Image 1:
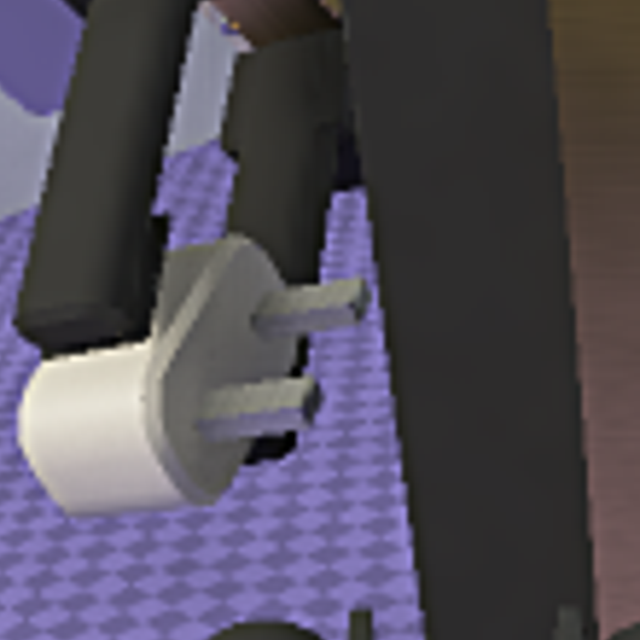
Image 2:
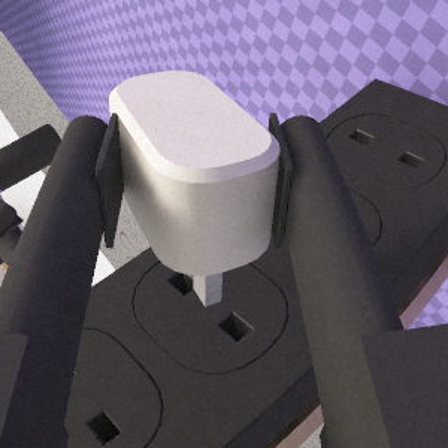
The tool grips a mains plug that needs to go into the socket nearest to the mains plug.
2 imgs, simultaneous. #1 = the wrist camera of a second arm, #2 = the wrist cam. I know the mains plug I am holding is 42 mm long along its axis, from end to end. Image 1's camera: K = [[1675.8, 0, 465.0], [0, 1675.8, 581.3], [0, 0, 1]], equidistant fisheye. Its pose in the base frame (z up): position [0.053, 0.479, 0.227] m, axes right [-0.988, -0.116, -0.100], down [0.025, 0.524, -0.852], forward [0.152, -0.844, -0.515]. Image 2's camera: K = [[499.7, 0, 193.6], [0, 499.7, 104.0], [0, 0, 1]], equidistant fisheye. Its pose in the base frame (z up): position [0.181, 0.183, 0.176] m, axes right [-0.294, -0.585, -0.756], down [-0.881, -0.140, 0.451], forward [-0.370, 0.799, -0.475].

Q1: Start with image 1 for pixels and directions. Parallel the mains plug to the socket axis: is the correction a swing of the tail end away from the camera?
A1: no
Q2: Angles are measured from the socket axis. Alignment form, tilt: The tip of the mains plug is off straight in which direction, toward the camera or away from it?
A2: The tip is off straight by 6° toward the camera.
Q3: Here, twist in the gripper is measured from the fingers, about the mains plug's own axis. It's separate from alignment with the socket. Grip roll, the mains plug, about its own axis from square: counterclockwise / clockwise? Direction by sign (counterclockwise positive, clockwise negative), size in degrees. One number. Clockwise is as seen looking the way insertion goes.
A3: 24
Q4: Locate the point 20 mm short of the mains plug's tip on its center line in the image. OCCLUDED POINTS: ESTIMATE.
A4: [219, 367]
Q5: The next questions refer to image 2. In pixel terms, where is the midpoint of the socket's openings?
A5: [207, 303]
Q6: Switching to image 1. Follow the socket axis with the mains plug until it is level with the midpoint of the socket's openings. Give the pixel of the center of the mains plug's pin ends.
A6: [480, 355]
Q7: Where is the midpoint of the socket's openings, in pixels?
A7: [481, 376]
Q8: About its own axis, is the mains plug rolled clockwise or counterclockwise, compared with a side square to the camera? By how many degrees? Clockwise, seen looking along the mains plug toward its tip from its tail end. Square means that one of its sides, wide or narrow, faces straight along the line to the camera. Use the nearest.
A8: 35° clockwise
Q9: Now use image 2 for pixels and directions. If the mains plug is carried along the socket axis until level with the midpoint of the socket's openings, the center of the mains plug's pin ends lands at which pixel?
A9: [200, 310]
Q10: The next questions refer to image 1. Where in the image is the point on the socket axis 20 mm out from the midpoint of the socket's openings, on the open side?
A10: [345, 369]
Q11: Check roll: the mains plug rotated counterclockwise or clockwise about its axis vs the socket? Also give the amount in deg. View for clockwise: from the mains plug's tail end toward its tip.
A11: 16° clockwise
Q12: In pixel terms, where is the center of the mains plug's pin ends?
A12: [340, 348]
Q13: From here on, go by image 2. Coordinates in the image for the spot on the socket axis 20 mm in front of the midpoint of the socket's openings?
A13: [196, 259]
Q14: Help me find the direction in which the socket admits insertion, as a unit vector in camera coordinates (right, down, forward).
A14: [0.16, 0.83, 0.54]
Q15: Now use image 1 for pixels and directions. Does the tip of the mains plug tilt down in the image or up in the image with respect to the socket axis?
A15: up
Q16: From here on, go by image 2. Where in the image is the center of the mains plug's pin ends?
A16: [187, 265]
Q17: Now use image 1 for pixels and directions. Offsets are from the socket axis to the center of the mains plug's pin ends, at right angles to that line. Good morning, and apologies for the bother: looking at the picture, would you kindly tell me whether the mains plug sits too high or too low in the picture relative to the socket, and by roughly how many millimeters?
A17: Too high, by 2.8 mm
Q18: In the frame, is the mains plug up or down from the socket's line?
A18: It's up from the line in the frame.
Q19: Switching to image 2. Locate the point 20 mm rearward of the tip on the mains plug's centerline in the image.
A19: [187, 201]
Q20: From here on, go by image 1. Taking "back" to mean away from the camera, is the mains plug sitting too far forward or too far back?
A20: too far forward
